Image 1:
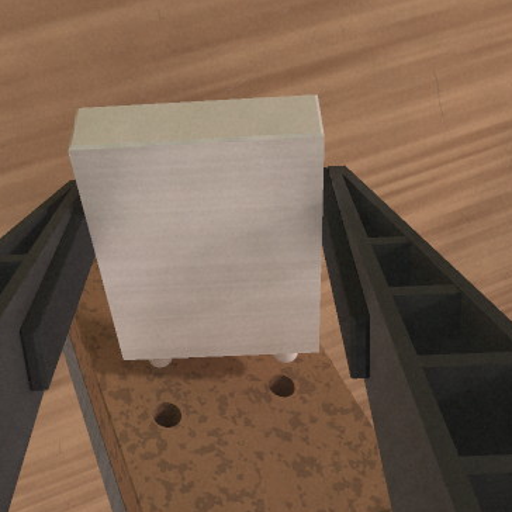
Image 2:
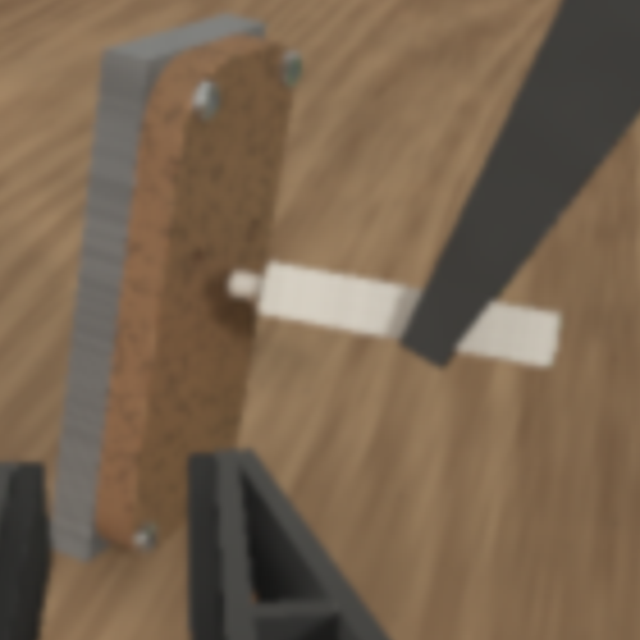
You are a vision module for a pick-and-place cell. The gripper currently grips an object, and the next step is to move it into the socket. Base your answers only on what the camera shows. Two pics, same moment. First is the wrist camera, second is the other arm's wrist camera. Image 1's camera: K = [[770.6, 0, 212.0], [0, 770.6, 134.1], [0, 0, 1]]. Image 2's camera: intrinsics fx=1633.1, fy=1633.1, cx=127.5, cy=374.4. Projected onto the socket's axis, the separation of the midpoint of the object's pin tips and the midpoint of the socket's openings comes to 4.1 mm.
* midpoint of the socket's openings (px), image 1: [226, 399]
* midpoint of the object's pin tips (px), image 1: [223, 356]
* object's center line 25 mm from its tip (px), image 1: [212, 262]
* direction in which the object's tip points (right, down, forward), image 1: [0.08, 0.76, 0.65]
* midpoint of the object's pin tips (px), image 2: [238, 286]
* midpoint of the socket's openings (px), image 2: [225, 247]
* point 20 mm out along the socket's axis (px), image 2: [330, 279]
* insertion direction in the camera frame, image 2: [-0.86, -0.30, 0.41]
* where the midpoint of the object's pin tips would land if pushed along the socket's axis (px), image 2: [217, 279]
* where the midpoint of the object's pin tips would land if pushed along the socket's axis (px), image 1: [219, 371]
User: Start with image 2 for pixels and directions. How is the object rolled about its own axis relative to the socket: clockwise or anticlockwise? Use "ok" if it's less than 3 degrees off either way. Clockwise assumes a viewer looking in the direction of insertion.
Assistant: clockwise
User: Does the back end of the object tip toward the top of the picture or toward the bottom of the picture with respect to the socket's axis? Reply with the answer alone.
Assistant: up
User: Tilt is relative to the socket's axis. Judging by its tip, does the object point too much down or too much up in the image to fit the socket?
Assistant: down
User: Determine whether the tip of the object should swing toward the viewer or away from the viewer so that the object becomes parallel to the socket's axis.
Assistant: away
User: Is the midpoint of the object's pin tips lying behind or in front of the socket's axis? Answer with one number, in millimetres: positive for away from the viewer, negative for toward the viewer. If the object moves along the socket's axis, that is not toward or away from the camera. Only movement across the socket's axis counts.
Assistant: 1
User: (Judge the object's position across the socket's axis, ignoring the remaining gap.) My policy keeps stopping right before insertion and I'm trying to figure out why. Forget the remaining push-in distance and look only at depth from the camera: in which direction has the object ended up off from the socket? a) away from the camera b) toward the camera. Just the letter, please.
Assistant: a
